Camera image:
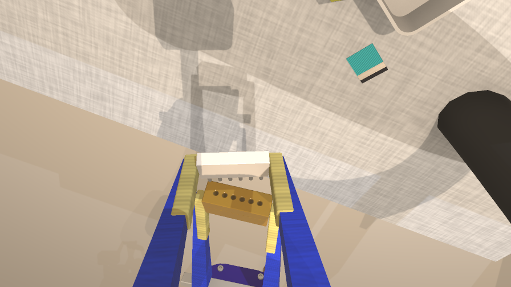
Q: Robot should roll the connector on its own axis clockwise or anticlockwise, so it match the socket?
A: clockwise
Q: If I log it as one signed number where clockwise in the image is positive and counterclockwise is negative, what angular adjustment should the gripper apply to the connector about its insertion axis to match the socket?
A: 15.2°
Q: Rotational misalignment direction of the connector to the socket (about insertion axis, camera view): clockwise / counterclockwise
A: counterclockwise
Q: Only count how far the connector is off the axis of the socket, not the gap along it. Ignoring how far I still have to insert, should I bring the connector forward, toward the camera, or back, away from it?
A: I should bring it forward.
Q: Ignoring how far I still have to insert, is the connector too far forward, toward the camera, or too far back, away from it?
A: It's too far back.
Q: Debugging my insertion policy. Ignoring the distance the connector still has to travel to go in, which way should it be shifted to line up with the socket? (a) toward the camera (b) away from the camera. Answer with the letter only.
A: a
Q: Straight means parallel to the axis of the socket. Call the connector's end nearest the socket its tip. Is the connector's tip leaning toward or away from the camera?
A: It's leaning toward the camera.
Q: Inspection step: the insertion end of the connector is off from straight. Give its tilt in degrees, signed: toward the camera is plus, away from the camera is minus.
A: 2.3°
